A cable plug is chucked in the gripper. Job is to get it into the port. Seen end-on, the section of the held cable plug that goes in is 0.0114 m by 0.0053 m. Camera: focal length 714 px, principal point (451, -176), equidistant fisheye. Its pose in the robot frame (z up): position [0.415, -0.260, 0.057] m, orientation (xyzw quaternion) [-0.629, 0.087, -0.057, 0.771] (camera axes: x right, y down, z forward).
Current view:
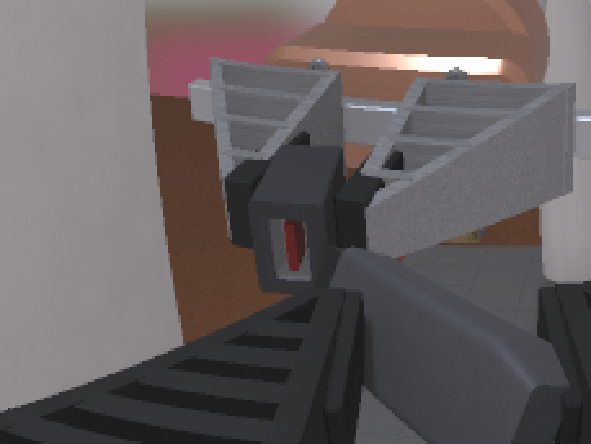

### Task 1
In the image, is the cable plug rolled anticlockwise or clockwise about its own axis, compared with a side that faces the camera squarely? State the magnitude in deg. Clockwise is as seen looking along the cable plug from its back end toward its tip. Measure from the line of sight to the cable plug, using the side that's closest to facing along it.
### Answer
anticlockwise, 23.4°
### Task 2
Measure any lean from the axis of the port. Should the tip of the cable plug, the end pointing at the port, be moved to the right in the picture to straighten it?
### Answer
Yes
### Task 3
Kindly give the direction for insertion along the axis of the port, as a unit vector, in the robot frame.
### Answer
[0.19, 0.97, 0.16]
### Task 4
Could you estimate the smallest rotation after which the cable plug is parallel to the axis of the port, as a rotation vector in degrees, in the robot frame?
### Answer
[11, 3, -32]
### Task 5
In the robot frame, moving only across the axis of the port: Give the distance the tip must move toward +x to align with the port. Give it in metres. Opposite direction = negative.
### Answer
-0.0071
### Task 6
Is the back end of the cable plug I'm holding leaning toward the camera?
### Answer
Yes.
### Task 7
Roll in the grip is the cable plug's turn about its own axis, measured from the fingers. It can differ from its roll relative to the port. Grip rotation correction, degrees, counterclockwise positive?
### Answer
+23.5°
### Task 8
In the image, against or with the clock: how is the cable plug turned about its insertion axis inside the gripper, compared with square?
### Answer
with the clock
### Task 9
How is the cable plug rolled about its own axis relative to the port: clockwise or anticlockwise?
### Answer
clockwise
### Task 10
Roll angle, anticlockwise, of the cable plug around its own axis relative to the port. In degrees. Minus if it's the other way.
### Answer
-27.1
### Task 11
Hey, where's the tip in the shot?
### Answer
(331, 280)
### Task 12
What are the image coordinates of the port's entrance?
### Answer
(290, 250)
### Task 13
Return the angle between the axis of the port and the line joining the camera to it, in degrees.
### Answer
34.6°
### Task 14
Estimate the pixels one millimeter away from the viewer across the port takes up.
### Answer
4.8
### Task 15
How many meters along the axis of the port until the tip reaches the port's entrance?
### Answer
0.0054 m
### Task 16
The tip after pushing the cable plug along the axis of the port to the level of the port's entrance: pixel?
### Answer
(335, 262)
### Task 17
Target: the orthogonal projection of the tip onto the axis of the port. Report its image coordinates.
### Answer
(283, 268)
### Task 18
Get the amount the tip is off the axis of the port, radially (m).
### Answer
0.0075 m
